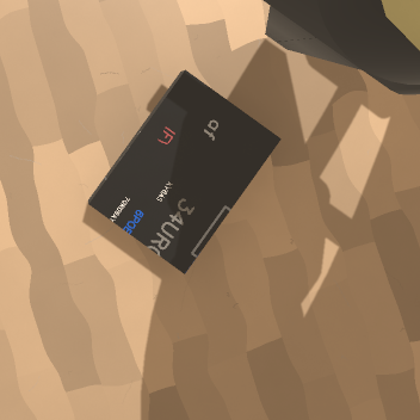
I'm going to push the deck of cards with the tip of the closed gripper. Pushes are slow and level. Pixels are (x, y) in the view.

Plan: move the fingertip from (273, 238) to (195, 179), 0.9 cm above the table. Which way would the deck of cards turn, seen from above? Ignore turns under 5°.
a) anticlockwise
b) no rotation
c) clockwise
b
